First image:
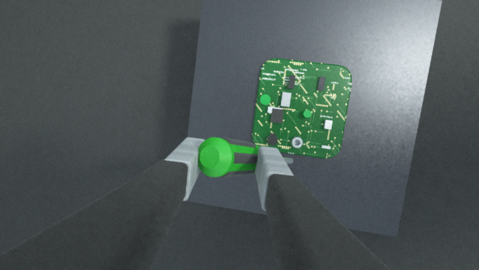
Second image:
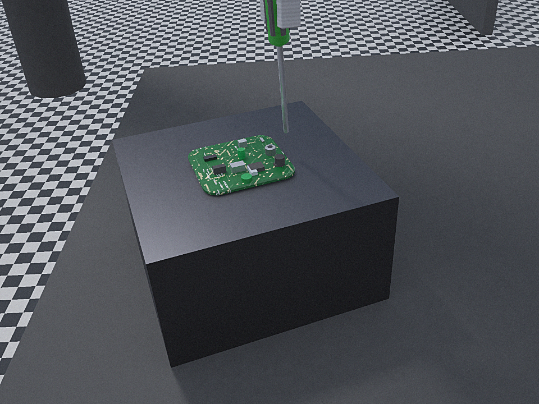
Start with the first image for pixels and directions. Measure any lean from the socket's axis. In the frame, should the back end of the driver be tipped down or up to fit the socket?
down
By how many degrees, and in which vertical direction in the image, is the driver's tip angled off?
9° down
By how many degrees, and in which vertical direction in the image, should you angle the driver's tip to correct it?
9° up
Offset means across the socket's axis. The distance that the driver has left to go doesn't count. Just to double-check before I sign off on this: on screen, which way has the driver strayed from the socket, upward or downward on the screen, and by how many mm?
Downward, 11.5 mm
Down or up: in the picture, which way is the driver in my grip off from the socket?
down
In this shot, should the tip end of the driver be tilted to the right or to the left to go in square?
It should be tilted to the left.
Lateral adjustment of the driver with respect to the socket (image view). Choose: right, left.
Right
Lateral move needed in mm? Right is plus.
4.9 mm
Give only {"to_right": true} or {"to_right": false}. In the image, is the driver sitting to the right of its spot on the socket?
{"to_right": false}
